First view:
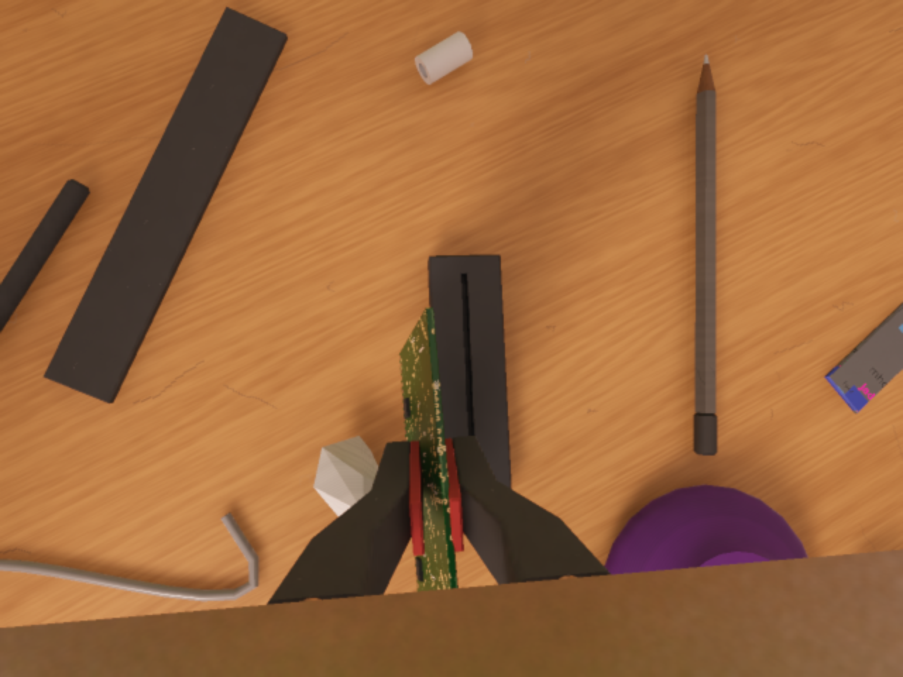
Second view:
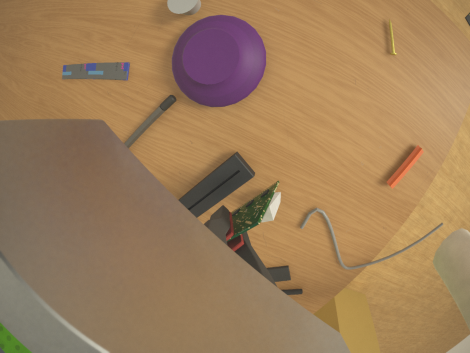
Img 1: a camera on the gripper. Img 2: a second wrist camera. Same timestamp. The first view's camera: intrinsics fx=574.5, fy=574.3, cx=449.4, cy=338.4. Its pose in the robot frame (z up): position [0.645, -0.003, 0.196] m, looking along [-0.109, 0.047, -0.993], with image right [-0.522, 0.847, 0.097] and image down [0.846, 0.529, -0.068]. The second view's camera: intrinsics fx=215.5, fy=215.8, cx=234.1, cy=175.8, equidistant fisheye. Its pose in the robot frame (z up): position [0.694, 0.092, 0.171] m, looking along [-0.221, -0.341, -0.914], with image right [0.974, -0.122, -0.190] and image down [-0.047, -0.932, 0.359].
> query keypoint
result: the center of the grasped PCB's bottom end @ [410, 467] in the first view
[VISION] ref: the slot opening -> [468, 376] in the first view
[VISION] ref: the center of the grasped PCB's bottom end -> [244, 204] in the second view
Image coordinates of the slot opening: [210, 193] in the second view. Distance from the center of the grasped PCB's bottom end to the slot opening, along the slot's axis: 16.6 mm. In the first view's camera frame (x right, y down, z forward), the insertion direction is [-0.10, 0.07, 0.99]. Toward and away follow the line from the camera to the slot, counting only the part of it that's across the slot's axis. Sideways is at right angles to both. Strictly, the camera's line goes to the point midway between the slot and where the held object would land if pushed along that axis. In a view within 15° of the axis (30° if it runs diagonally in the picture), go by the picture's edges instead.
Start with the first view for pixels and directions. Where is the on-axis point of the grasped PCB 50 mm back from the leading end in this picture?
[440, 468]

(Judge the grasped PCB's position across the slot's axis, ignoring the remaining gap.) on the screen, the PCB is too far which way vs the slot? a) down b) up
a

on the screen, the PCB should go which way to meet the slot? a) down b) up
b

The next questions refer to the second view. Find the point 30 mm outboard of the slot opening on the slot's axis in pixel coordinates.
[198, 210]

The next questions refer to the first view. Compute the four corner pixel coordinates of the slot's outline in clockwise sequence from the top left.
[461, 276], [467, 276], [476, 477], [470, 478]

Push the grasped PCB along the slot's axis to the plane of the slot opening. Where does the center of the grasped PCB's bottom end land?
[408, 459]

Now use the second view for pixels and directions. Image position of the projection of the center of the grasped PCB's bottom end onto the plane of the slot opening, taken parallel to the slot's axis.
[247, 194]

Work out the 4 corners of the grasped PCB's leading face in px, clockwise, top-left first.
[217, 220], [276, 181], [278, 183], [218, 222]

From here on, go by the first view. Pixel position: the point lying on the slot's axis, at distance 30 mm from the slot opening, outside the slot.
[482, 375]

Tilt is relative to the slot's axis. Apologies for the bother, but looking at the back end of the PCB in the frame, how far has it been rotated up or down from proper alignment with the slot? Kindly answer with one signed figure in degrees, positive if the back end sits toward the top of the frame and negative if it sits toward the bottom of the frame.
+9°

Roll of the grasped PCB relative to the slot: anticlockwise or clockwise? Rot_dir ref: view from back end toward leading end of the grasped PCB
anticlockwise

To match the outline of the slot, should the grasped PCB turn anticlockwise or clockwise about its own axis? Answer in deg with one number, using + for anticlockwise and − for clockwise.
-2

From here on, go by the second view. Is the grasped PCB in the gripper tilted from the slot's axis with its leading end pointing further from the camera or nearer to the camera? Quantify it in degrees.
nearer, 5 degrees
